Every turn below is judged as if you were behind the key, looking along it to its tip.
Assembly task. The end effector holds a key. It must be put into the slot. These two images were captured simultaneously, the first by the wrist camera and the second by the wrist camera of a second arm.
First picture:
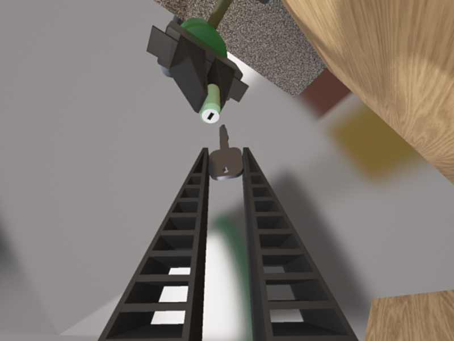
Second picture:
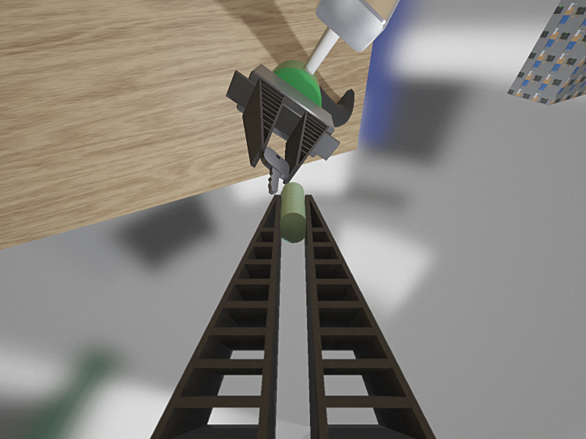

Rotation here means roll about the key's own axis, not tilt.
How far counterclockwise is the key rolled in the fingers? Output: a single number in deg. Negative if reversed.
11
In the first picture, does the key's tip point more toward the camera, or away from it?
Away
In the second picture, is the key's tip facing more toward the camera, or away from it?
Toward
